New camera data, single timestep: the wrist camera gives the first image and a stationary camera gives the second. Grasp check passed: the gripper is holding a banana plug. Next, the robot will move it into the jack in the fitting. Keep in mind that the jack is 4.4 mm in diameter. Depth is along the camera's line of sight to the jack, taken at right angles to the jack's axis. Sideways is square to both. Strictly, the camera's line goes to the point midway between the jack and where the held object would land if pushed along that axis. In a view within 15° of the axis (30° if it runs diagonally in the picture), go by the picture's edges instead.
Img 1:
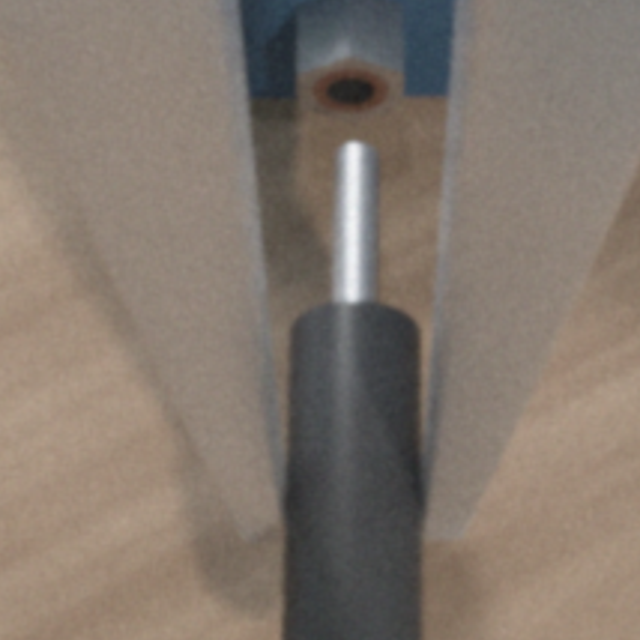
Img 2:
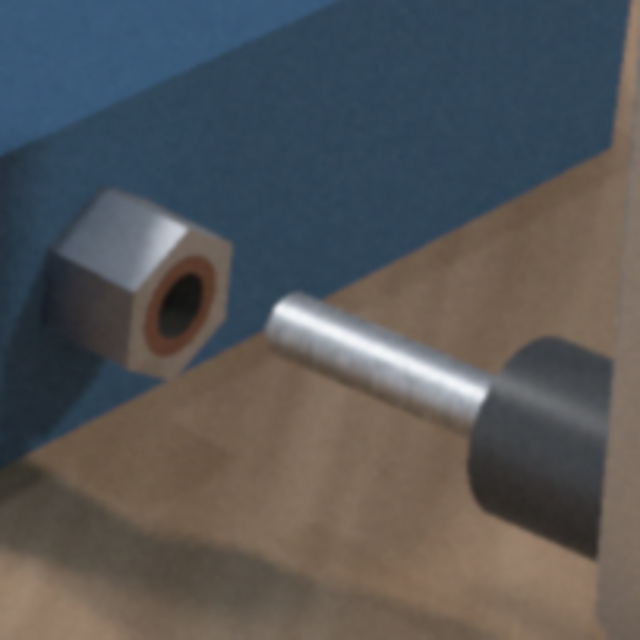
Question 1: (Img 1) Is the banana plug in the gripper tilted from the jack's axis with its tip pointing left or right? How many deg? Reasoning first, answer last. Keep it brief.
Tip at (357, 151)
30 mm back along its center line: (353, 466)
If it were straight, that would be at (360, 478)
The difference has a component of 6.5 px left
At about 12.5 px/mm, that's 6.5 / 12.5 = 0.5 mm
Its tail end leans asin(0.5 / 30) = 1° that way, so its tip points right
=> right, 1 deg
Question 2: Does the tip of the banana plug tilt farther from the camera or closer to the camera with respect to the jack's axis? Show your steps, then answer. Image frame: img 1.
If it were straight, the banana plug would be seen about 59° from end-on
It's seen about 54° from end-on
Its tail end leans 59 - 54 = 5° closer to the camera, so its tip points farther from the camera
=> farther
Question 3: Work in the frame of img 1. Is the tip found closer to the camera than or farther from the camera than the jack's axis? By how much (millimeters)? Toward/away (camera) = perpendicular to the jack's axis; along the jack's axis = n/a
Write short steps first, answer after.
Img 1: tip at (357, 151), jack at (350, 91)
Img 2: tip at (281, 321), jack at (180, 305)
Let g be the gap along the axis, d the offset away from img 1's camera, and s the offset to the right in img 1
s ≈ 0.5 mm
In img 1 it looks 5.0 mm out along the axis: 0.84 g + 0.54 d = 5.0
In img 2 it looks -1.9 mm across the axis (down is positive): 0.81 d - 0.59 s = -1.9
Solving: g = 7.2 mm, d = -2.0 mm
=> closer, 2.0 mm
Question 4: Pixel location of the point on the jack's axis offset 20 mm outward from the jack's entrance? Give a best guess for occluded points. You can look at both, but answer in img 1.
(352, 297)
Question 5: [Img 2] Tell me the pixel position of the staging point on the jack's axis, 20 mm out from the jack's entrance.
(444, 441)
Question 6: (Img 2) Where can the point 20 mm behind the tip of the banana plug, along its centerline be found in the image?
(554, 439)
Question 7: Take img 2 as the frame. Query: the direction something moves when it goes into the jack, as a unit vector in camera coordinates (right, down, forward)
[-0.69, -0.31, 0.65]
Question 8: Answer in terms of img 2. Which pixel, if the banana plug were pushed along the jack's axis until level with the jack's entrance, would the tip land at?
(188, 274)
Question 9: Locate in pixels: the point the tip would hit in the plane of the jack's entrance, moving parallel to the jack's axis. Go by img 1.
(356, 78)
